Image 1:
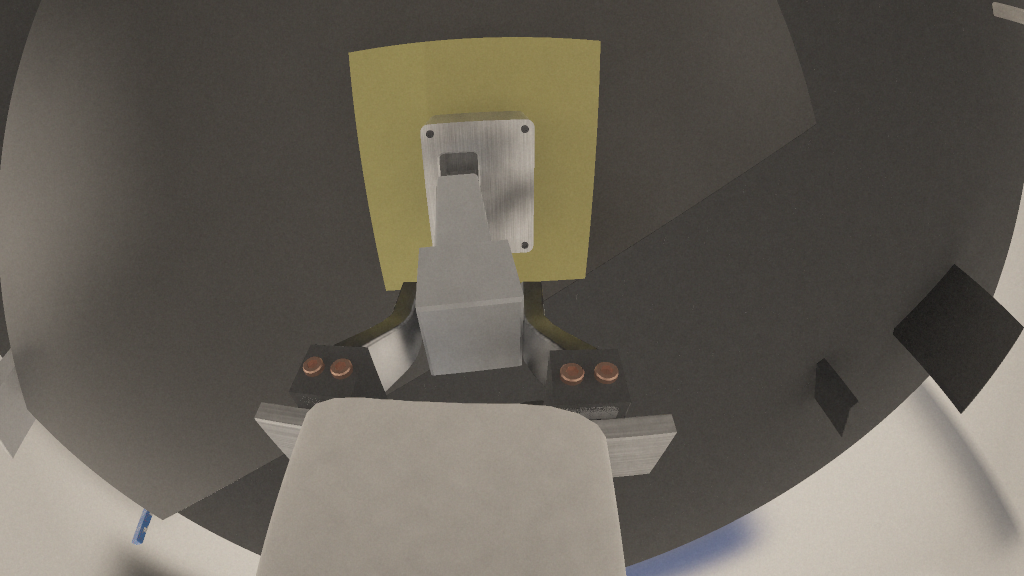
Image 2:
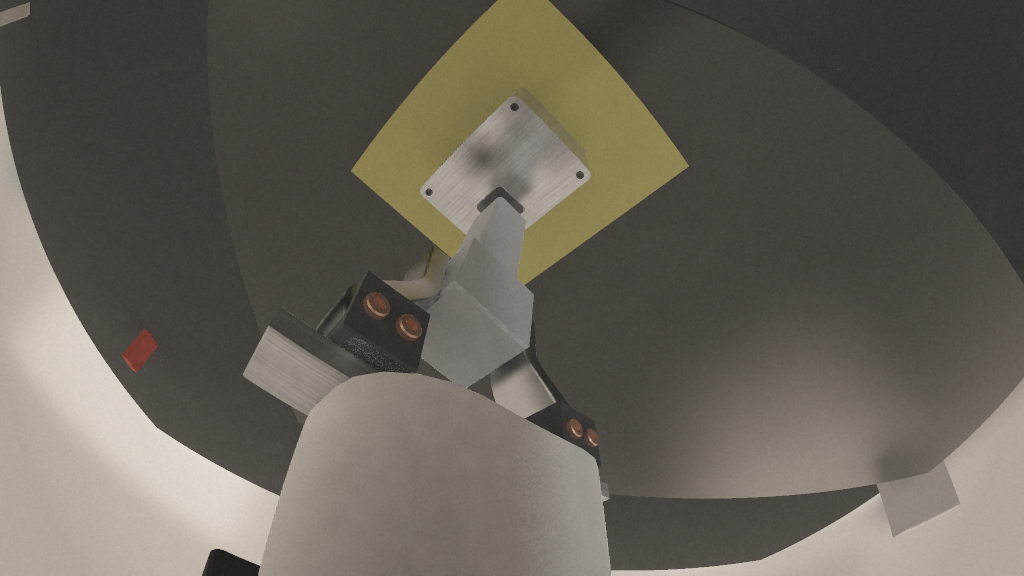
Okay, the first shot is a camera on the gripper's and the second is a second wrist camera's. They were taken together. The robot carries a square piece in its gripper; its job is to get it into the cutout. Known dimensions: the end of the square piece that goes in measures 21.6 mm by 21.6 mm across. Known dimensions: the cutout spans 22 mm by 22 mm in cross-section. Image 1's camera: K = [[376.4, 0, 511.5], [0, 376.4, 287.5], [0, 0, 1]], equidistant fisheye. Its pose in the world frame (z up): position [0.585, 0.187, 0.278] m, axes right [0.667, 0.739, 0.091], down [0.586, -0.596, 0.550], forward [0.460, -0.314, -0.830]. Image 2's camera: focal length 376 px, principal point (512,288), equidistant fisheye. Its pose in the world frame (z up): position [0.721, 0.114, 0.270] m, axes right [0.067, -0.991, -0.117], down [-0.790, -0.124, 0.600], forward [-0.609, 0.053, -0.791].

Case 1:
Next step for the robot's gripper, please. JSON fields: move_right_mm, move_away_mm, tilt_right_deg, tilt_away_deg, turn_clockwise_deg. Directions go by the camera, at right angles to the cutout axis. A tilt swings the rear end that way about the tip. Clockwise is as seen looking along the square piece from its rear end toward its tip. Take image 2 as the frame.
{"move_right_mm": -2.5, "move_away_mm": 4.9, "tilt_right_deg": 1, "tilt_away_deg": 7, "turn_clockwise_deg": 0}
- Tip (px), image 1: (458,193)
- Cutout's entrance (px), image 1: (459,171)
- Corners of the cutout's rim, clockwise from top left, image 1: (438,154), (477,152), (479,188), (441,190)
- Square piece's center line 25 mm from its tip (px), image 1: (460,215)
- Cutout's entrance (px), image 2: (499,209)
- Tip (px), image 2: (500,221)
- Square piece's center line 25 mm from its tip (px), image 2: (493,239)
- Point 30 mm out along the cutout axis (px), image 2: (491,232)
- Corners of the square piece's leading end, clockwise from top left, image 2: (472,220), (500,194), (528,223), (500,247)
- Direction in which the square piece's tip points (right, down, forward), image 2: [0.09, -0.50, 0.86]
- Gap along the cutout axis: 23.9 mm
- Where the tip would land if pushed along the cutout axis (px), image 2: (506,203)
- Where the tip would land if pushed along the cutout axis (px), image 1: (459,180)
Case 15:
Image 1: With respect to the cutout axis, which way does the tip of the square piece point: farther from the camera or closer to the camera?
Closer
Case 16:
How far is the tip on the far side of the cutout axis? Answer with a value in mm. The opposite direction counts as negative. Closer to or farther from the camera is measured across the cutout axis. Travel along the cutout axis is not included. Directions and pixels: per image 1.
+5.4
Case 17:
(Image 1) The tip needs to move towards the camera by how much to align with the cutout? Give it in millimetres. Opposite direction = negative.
+5.4
